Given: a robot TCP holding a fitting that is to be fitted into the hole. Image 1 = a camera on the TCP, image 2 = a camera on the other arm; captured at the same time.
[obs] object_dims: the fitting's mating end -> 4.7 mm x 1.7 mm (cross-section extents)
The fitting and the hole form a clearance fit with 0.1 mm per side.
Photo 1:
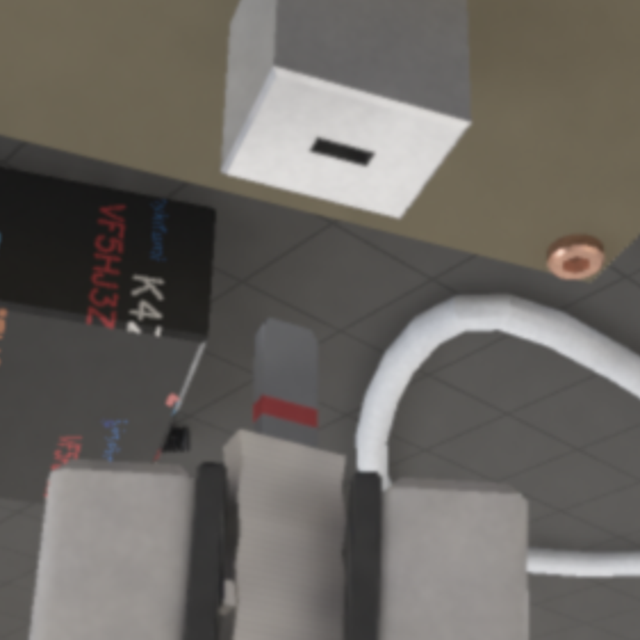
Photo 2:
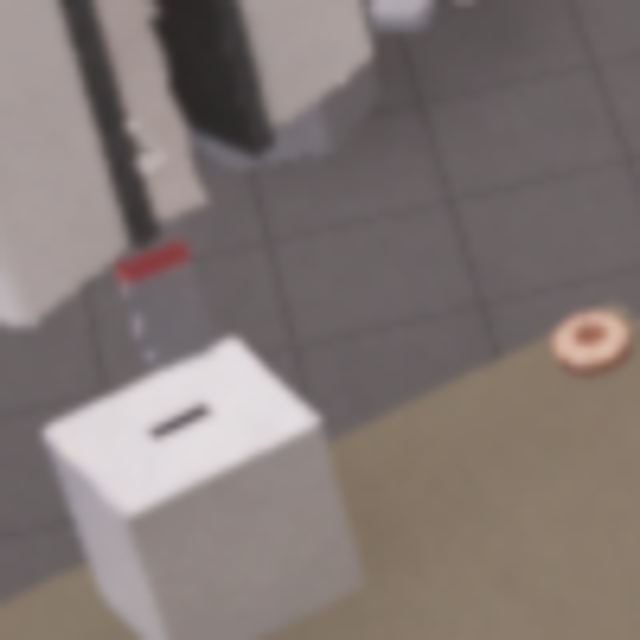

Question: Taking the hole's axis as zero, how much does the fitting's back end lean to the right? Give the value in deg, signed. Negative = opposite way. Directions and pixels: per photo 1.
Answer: 1

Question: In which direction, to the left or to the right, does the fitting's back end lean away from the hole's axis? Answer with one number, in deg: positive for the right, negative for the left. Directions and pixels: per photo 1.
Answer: 1

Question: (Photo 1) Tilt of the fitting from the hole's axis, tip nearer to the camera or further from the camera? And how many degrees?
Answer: 3 deg further

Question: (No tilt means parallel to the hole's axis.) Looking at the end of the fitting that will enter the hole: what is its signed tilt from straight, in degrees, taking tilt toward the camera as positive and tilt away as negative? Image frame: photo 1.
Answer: -3°

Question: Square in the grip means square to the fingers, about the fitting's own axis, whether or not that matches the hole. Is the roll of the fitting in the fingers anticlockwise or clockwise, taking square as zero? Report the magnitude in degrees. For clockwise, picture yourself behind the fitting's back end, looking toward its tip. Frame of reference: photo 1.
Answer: 25 deg clockwise

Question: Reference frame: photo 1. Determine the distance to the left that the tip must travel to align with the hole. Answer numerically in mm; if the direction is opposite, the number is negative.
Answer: -4.0

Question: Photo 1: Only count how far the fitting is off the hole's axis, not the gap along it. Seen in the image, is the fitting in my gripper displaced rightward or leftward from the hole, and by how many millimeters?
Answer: Leftward, 4.0 mm

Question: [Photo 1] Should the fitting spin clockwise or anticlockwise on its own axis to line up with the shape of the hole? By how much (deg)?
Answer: 7 deg anticlockwise

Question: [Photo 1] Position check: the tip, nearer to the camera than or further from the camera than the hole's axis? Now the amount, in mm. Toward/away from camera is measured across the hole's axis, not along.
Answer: 8.0 mm further

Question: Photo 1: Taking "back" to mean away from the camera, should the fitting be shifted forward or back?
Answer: forward
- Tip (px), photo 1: (286, 327)
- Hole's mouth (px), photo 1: (342, 152)
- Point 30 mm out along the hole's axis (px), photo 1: (336, 505)
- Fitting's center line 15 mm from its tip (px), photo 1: (284, 495)
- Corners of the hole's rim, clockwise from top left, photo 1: (317, 136), (376, 152), (366, 167), (308, 151)
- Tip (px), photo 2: (184, 358)
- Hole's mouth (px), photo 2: (179, 421)
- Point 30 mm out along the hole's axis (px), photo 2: (63, 57)
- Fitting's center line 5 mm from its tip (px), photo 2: (164, 296)
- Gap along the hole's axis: 11.1 mm
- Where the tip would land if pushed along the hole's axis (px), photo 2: (224, 486)
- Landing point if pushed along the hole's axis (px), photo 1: (290, 213)

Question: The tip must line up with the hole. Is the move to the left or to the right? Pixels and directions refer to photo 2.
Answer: Left

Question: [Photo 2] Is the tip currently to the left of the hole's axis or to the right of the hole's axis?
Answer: Right
